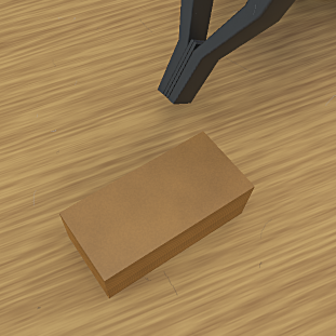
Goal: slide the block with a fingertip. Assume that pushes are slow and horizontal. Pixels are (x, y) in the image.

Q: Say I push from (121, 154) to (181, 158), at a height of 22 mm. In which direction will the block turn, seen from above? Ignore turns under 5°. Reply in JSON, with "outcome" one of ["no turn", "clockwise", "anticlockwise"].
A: {"outcome": "clockwise"}

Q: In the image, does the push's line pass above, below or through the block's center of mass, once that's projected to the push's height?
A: Above it

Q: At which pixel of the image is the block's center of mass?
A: (157, 213)

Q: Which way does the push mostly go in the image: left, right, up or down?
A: right
